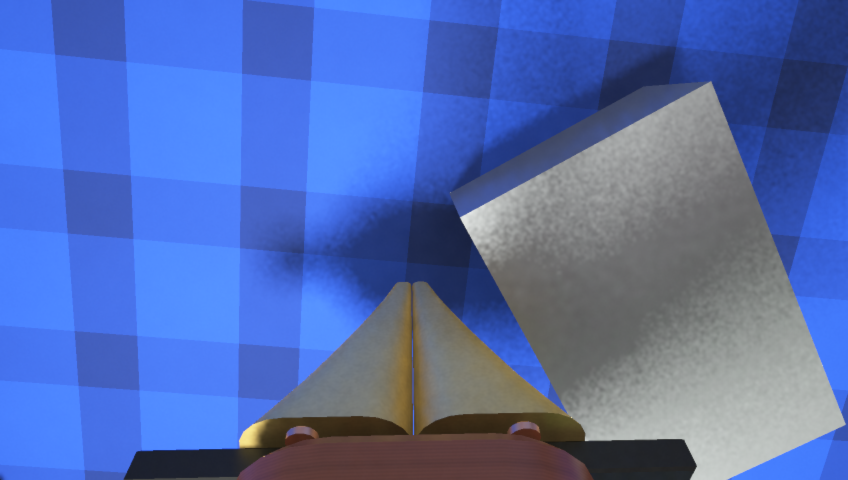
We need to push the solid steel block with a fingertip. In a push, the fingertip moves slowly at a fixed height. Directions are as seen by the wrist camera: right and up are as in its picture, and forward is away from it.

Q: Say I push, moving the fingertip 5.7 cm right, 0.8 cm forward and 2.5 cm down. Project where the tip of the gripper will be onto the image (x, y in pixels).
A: [632, 391]

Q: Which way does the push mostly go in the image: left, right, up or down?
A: right

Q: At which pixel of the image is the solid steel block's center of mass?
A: [636, 302]

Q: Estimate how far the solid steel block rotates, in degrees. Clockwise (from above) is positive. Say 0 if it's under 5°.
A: -24

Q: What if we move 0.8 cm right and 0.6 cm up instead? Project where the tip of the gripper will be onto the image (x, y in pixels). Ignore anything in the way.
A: [446, 274]
